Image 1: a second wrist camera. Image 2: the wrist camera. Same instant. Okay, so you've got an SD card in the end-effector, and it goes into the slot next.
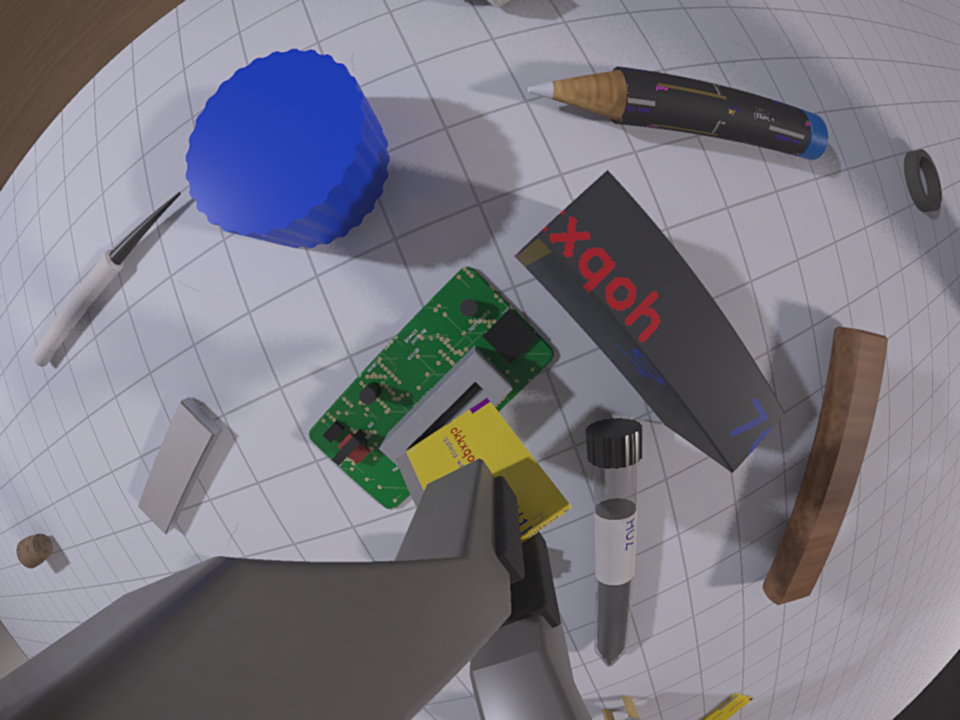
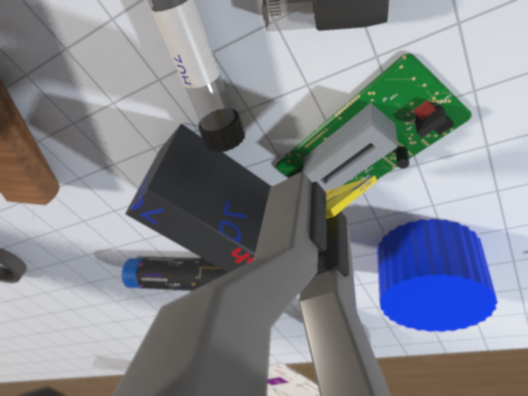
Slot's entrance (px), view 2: (346, 164)
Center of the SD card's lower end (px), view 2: (344, 188)
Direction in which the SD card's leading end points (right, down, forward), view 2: [0.57, -0.32, 0.76]
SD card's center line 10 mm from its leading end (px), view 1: (460, 461)
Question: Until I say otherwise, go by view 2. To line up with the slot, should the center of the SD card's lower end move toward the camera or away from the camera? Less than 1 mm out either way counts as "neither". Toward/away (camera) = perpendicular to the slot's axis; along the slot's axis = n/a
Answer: Toward
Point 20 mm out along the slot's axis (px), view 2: (345, 204)
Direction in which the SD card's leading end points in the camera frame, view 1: [-0.42, -0.50, 0.76]
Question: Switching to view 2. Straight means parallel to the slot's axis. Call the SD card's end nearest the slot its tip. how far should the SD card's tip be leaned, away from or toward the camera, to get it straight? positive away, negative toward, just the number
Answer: -24°
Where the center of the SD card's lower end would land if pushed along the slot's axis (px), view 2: (345, 167)
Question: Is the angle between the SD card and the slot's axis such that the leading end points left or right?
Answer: Right
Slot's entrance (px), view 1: (443, 420)
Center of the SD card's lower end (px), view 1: (442, 430)
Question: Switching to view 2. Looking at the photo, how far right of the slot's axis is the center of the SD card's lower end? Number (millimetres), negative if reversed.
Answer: -0.5
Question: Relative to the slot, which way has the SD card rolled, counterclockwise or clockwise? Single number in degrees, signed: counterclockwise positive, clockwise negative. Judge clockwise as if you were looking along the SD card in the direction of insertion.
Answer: -15
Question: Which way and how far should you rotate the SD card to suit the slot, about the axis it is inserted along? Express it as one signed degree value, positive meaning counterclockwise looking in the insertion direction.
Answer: +15°
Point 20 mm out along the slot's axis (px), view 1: (437, 450)
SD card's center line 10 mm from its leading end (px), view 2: (331, 197)
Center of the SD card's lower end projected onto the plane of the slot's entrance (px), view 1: (445, 416)
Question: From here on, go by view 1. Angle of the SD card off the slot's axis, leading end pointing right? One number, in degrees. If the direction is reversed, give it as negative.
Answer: -28
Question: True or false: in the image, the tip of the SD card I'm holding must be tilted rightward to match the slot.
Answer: True
